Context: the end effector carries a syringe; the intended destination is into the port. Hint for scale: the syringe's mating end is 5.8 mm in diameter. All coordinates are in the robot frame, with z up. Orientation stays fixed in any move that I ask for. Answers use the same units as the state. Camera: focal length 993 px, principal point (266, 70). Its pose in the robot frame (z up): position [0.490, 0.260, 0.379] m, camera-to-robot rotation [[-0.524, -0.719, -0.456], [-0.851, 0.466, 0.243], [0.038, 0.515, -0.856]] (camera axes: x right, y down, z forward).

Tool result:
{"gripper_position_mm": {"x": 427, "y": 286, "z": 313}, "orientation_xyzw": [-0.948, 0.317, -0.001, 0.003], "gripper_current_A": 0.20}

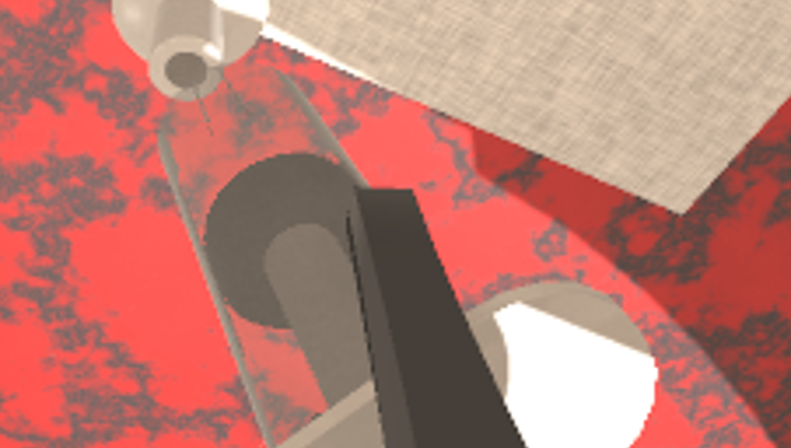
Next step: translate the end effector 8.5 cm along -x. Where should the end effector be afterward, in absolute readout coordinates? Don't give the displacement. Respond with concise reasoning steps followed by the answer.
Now at {"x": 427, "y": 286, "z": 313}
Move by {"x": -85, "y": 0, "z": 0}
x: 427 - 85 = 342
y: 286 + 0 = 286
z: 313 + 0 = 313
Answer: {"x": 342, "y": 286, "z": 313}
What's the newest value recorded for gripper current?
0.20 A
